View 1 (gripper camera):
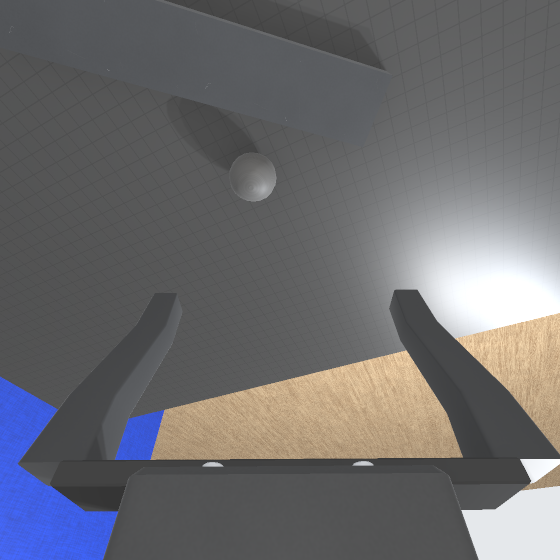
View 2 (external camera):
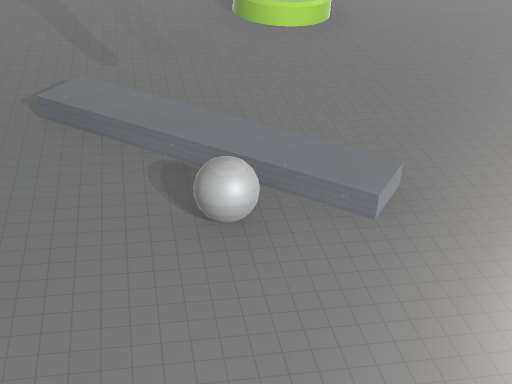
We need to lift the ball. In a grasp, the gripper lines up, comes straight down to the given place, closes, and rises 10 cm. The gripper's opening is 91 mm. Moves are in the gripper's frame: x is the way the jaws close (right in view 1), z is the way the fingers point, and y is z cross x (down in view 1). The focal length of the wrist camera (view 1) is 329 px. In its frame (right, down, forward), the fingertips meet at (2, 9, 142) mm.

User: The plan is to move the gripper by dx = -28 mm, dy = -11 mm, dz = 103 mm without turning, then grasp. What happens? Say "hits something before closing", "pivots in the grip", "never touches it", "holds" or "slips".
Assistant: holds

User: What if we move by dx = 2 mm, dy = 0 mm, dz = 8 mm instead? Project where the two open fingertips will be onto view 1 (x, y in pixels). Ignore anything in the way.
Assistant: (188, 290) and (392, 287)

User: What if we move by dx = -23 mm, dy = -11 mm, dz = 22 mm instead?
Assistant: (135, 252) and (332, 249)

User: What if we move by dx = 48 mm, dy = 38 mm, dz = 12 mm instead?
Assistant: (290, 335) and (462, 333)

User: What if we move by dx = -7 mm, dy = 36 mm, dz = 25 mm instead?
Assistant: (192, 316) and (354, 314)

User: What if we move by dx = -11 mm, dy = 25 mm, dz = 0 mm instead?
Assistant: (168, 340) and (357, 337)

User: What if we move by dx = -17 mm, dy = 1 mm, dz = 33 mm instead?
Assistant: (162, 260) and (341, 257)

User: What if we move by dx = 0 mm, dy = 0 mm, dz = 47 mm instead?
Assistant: (200, 241) and (369, 238)
